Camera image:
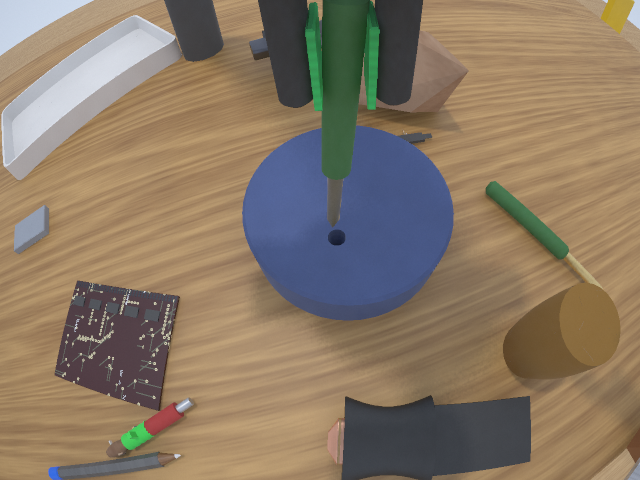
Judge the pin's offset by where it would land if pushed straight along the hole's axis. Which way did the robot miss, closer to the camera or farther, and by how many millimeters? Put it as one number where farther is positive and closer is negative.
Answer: +3.5 mm

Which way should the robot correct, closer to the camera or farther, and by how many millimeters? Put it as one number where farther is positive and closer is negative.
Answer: -3.5 mm

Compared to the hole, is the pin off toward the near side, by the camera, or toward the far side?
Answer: Toward the far side, 3.5 mm.

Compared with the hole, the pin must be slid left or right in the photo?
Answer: Right

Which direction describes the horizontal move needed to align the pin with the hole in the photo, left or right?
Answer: Right

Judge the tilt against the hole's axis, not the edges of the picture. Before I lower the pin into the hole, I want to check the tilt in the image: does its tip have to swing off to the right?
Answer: Yes

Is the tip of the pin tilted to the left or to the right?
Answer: The tip is tilted to the left.

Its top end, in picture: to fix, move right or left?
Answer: left
